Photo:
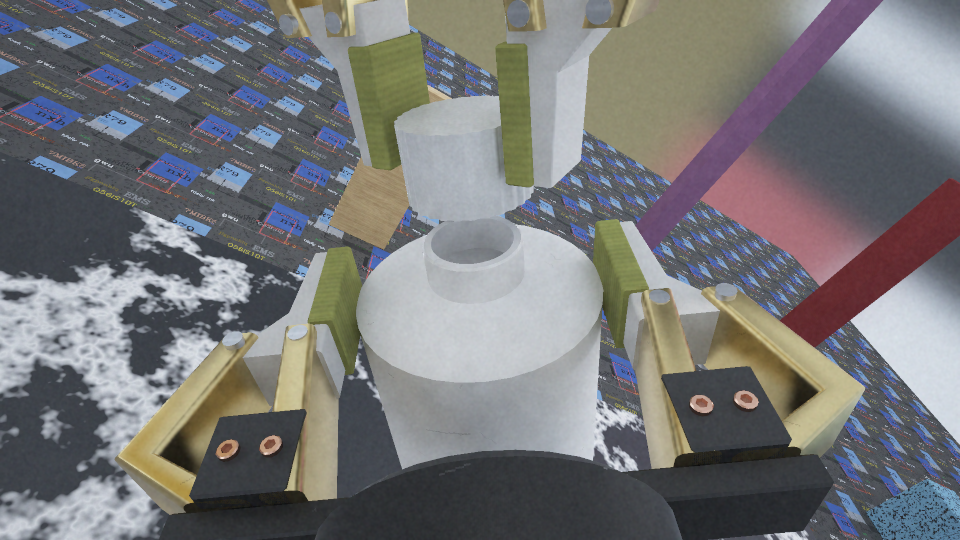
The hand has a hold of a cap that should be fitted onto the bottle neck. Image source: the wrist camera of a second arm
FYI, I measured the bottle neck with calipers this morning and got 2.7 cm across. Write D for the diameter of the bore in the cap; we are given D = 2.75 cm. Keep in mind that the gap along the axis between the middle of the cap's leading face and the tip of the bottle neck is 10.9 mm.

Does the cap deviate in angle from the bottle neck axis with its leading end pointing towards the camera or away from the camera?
Towards
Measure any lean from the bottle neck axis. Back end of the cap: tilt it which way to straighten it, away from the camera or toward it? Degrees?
Toward the camera, 5°
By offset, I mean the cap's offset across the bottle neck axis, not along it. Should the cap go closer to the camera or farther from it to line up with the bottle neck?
Closer
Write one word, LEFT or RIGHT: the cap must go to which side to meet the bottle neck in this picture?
LEFT
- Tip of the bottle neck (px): (472, 239)
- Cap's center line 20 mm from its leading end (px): (461, 116)
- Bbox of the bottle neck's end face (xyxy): [424, 214, 520, 268]
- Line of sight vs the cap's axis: 67°
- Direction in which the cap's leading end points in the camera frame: [0.10, 0.85, 0.52]
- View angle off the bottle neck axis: 57°
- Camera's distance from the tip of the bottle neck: 14.1 cm
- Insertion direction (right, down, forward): [0.09, 0.80, 0.60]
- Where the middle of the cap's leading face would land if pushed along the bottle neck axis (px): (475, 228)
